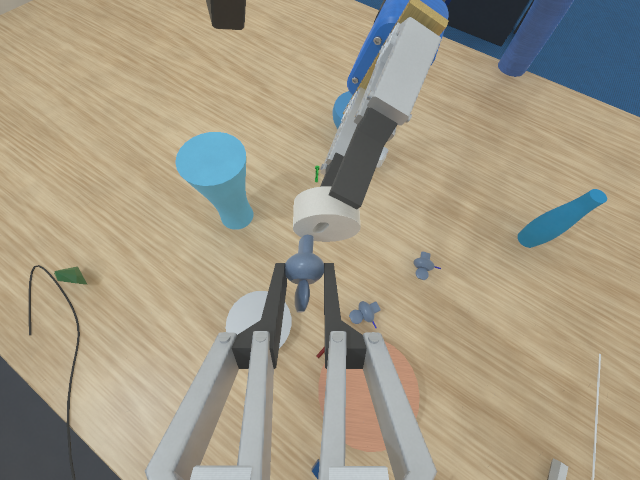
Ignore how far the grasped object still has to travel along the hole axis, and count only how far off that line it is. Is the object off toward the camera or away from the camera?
away from the camera

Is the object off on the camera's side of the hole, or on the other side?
the other side

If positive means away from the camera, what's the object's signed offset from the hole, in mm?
+14.9 mm

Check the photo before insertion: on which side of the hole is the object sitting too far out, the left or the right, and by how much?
The left, 8.0 mm

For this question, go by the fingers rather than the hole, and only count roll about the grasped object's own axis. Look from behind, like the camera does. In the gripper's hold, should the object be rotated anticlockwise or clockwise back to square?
It should be rotated anticlockwise by 21.8 degrees.

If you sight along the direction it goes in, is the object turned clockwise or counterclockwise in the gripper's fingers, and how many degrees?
Clockwise, 21.8 degrees

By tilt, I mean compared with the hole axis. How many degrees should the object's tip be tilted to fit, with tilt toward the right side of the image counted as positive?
-3.0°
